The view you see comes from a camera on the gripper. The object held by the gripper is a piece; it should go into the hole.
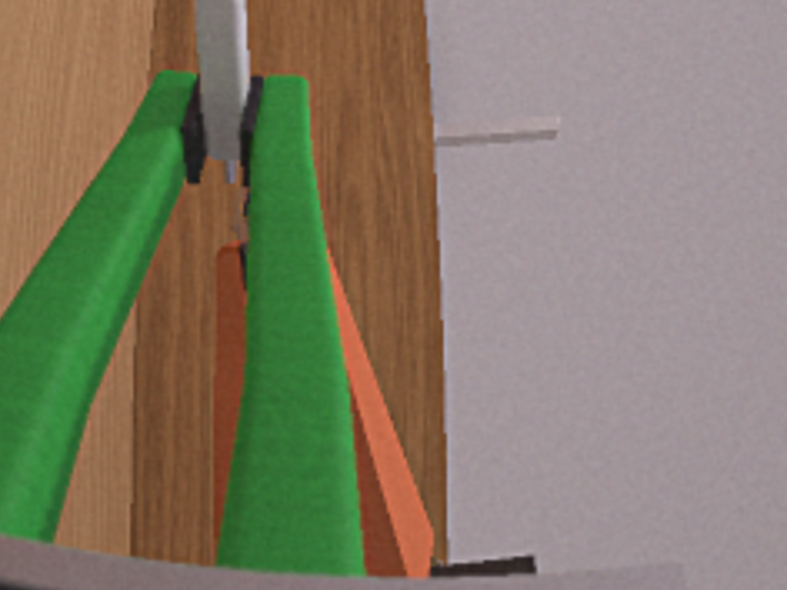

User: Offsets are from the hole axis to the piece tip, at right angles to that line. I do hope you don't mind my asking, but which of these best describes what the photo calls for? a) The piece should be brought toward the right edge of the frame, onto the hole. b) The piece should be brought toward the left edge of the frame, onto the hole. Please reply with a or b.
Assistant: a
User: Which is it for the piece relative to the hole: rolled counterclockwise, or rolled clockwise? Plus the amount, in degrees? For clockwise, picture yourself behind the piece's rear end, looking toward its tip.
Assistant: Can't tell exactly from this view: probably between 23° clockwise and 9° counterclockwise. I'd look again from closer, or from another side.
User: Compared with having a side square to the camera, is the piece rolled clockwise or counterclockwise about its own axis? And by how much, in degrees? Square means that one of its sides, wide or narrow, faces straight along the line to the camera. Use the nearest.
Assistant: Hard to tell from this view: somewhere between 34° clockwise and 1° clockwise. A closer look or another angle would help.
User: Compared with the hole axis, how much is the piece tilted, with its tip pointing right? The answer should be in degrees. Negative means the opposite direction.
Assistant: -14
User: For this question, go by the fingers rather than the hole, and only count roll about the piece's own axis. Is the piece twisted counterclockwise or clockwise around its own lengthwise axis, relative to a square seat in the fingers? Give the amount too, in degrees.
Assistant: Hard to tell from this view: somewhere between 12° clockwise and 21° counterclockwise. I'd look again from closer, or from another side.
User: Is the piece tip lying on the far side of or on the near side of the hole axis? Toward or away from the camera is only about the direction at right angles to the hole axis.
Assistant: Near side
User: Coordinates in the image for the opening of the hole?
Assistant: (250, 203)
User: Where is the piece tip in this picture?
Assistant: (231, 171)
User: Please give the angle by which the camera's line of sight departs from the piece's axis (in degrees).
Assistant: 50°
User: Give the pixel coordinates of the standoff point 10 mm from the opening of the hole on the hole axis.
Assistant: (236, 170)
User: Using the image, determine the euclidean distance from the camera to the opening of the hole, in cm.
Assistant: 18.3 cm
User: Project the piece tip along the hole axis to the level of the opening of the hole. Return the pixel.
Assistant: (248, 212)
